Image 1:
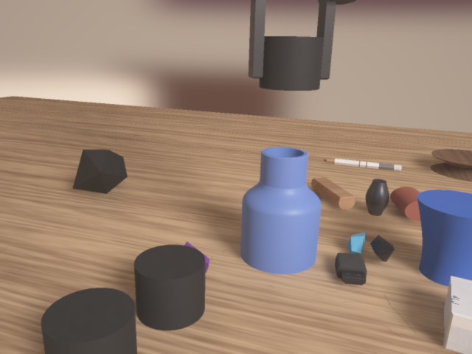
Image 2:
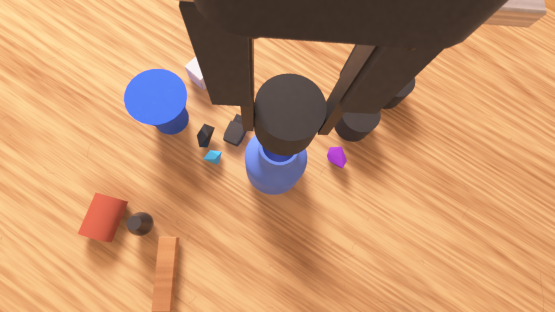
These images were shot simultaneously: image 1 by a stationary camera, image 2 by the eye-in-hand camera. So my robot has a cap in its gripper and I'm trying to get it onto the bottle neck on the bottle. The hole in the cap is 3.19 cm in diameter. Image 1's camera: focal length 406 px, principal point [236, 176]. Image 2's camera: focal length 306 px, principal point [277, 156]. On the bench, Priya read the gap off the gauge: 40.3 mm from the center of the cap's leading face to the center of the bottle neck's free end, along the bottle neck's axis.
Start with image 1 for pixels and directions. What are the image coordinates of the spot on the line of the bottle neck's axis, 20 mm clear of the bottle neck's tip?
[286, 121]
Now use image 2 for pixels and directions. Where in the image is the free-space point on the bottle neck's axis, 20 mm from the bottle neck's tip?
[281, 136]
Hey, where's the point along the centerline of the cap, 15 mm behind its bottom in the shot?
[287, 116]
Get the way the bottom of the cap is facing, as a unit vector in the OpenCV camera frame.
[-0.08, 0.25, 0.96]
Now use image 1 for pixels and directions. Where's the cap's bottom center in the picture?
[289, 87]
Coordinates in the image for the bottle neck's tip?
[284, 152]
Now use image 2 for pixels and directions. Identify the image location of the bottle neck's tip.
[279, 145]
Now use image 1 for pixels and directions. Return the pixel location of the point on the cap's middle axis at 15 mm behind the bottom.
[290, 62]
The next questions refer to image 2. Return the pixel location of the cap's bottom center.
[284, 126]
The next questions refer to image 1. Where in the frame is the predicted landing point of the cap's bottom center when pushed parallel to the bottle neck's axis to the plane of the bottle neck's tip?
[284, 152]
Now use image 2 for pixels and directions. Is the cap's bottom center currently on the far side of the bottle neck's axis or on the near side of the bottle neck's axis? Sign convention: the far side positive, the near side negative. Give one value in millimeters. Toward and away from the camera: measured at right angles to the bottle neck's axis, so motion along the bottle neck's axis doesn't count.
-0.1
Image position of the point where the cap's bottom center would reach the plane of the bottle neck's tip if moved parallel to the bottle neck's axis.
[279, 145]
